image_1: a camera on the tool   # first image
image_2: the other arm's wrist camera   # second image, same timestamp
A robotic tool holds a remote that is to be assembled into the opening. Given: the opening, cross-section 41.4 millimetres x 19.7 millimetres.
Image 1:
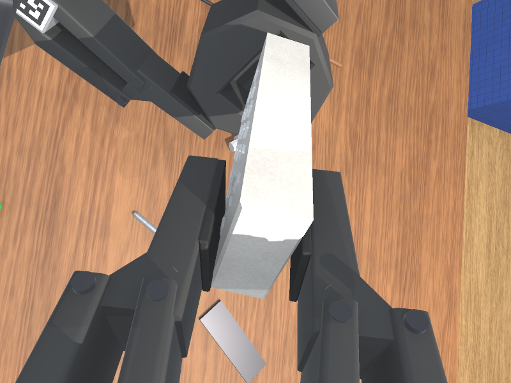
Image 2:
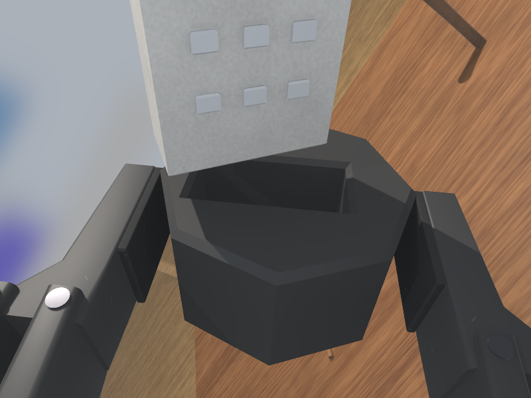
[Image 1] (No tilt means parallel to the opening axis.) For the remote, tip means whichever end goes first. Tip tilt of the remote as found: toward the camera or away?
As found, the tip is tilted 1.5° away from the camera.
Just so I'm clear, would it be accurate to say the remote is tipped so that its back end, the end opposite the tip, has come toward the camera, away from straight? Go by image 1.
Yes
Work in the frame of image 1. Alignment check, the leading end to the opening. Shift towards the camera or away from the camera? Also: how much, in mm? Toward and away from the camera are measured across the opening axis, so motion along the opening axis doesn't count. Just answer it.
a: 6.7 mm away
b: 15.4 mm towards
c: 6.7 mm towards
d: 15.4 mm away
a
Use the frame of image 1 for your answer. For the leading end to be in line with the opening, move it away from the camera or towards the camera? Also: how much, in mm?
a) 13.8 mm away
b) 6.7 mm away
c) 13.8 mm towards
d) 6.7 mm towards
b
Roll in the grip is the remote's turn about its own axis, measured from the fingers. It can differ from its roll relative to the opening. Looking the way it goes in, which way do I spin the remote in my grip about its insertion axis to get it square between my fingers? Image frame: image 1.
Counterclockwise
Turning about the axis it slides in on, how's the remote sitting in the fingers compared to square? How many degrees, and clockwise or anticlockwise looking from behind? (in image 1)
11.7 degrees clockwise
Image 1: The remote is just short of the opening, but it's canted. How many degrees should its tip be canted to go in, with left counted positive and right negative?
+2.0°
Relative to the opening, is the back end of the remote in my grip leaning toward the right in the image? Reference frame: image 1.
No
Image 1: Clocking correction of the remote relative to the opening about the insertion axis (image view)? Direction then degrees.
CW 27.7 deg
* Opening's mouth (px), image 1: (262,80)
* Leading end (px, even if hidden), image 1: (273,80)
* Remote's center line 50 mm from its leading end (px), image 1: (265,154)
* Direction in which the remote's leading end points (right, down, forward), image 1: [0.09, -0.71, 0.70]
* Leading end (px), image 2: (240,141)
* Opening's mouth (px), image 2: (271,178)
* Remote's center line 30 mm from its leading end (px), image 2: (239,15)
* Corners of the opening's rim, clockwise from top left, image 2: (203,151), (346,164), (351,210), (186,194)
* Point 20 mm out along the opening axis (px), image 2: (275,110)
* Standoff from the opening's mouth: 11.2 mm
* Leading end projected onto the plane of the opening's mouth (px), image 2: (240,177)
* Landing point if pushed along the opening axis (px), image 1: (274,67)
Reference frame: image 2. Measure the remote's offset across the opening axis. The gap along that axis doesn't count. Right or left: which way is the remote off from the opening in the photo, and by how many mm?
Left, 8.3 mm
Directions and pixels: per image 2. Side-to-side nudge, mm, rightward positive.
8.3 mm
